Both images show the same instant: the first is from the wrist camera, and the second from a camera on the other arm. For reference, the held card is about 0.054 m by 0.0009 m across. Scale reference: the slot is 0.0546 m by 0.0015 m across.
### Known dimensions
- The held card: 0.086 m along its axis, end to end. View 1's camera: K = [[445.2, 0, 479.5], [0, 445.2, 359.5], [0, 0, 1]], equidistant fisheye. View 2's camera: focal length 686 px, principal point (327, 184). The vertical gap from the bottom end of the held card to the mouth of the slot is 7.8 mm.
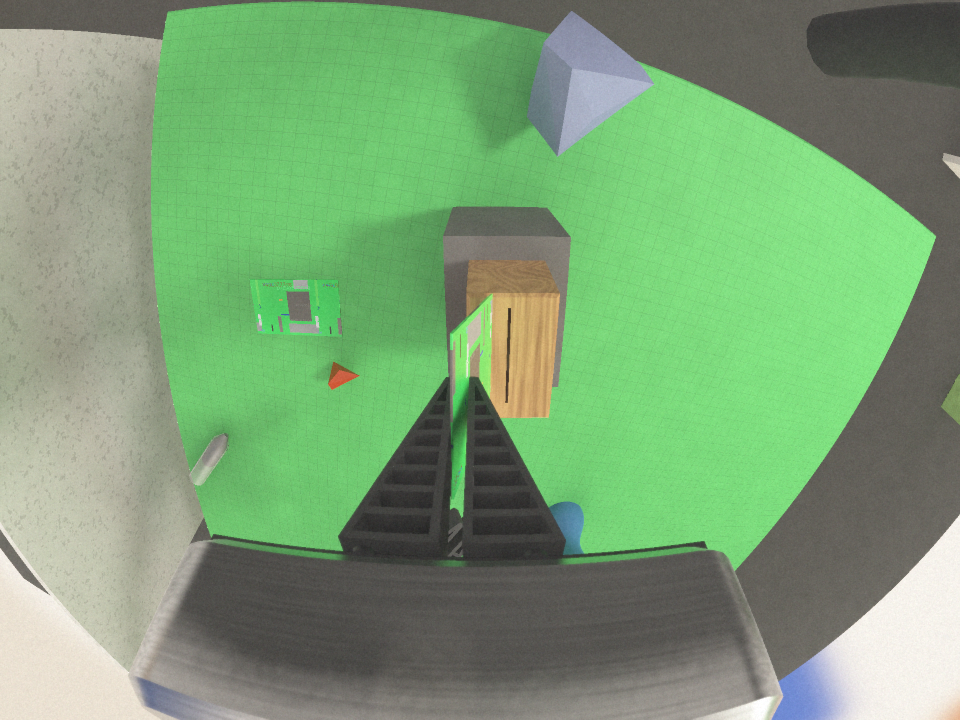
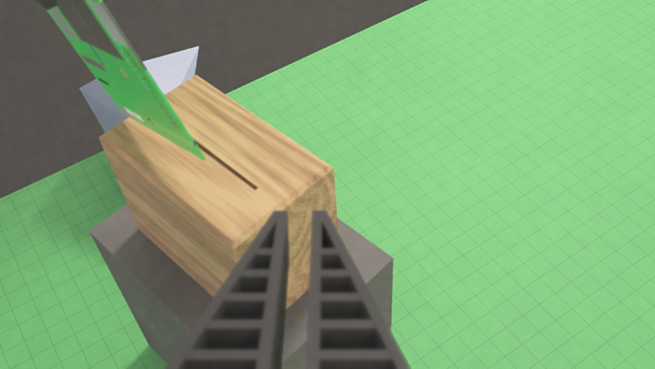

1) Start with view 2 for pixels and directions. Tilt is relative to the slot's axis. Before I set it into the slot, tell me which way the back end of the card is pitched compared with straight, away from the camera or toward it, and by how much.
Away from the camera by 8°

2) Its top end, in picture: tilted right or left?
left

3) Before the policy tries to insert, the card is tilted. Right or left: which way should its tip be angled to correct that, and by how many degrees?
Left, 14 degrees

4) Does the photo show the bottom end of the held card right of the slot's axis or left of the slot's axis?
left

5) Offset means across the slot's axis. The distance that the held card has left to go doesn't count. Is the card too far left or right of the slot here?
left
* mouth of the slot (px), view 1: (508, 358)
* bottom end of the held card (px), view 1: (490, 349)
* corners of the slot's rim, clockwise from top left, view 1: (508, 309), (511, 309), (508, 401), (505, 401)
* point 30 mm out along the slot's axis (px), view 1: (511, 391)
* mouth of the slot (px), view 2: (203, 148)
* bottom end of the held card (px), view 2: (160, 134)
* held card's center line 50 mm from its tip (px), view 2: (73, 9)
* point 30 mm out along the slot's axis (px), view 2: (184, 80)
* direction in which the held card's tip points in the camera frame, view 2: [0.33, 0.66, 0.68]
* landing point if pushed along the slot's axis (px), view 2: (166, 150)
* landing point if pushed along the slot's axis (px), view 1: (490, 342)
